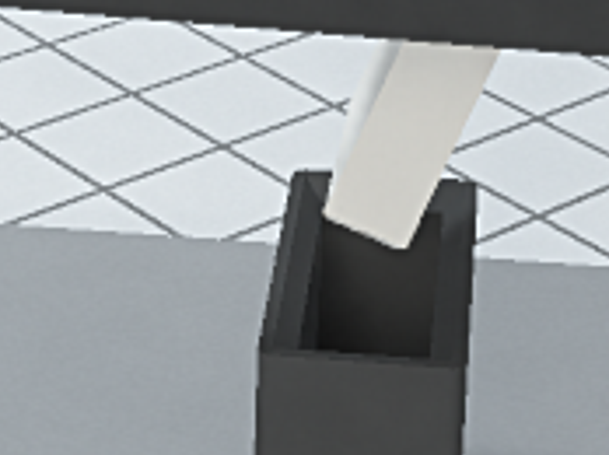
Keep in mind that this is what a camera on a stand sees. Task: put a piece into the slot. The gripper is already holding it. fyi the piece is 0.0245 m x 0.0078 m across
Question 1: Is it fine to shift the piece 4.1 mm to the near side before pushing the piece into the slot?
No. That move goes the wrong way. Swing the piece's top 21° left, pivoting on its leading end. Move the piece 4.1 mm to the far side. Then push it straight in.
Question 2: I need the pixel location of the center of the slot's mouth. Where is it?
(374, 262)
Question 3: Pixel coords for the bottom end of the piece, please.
(374, 176)
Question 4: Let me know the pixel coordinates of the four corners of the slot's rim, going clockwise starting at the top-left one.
(323, 185), (444, 194), (430, 347), (296, 337)
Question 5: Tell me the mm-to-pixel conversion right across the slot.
10.8
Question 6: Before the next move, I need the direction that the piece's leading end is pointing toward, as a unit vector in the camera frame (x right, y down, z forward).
[-0.39, 0.88, 0.27]
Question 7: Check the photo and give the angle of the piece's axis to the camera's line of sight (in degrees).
65°
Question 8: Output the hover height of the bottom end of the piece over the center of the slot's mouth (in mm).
10.9 mm
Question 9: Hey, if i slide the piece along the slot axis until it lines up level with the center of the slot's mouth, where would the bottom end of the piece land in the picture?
(369, 284)
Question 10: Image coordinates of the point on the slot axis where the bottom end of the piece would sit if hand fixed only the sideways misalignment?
(379, 156)
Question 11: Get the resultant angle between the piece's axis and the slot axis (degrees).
21°
